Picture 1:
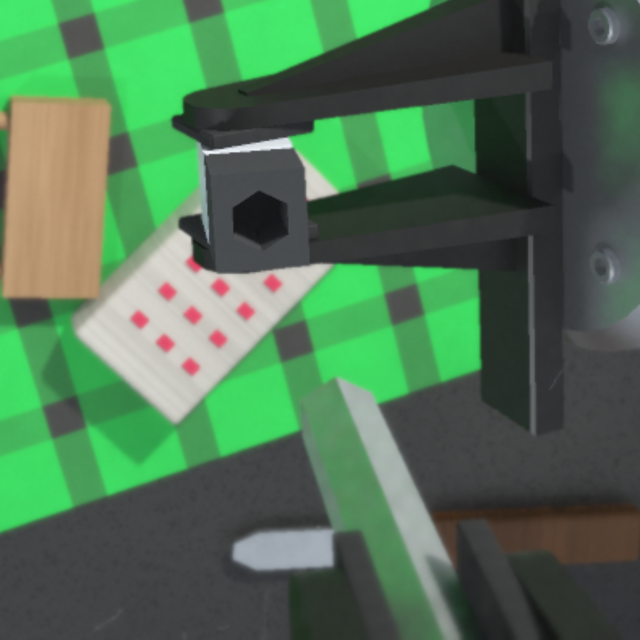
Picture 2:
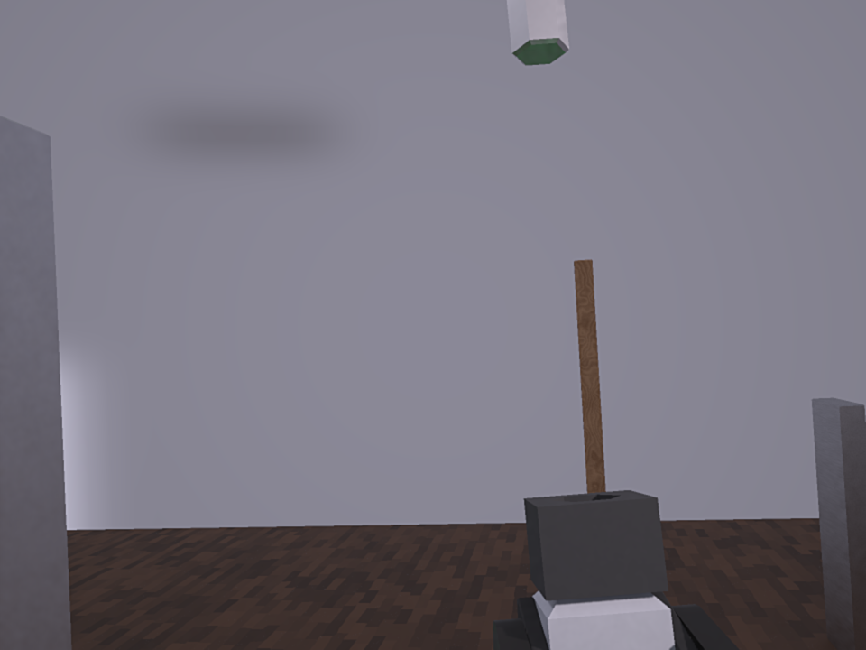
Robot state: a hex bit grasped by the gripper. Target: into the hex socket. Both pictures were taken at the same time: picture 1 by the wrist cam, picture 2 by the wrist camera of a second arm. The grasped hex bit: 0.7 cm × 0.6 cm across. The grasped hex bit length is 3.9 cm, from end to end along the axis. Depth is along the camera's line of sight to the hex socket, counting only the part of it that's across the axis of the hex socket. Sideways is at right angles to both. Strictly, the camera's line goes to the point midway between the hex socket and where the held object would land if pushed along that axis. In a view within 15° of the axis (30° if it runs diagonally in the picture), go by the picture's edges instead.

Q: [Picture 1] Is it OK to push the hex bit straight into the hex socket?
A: Yes. It's lined up and straight, so slide it straight in.
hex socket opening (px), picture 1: (260, 221)
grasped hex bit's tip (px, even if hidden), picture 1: (336, 412)
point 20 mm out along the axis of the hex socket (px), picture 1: (283, 278)
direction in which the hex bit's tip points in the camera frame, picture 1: [-0.06, -0.19, 0.98]
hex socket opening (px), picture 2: (586, 498)
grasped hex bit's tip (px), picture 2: (540, 54)
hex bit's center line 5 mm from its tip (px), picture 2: (537, 16)
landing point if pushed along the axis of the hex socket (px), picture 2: (586, 498)
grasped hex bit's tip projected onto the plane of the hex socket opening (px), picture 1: (260, 221)

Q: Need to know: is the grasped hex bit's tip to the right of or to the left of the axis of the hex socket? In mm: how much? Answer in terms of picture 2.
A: 0.0 mm
